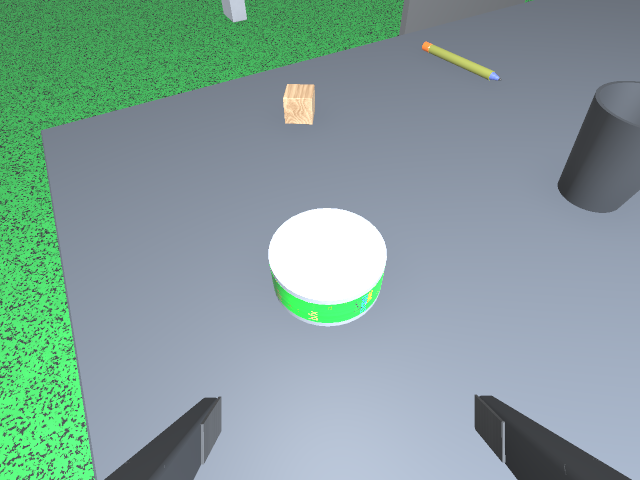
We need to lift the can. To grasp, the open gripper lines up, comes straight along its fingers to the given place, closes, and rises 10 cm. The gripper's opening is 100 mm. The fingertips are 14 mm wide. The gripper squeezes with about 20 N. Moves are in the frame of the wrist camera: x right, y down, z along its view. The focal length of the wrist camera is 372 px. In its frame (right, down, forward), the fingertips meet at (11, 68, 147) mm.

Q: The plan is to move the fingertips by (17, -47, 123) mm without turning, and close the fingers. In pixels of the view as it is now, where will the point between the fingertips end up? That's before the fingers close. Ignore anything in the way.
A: (358, 269)

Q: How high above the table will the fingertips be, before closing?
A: 23 mm

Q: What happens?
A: A finger hits the can on the way in.
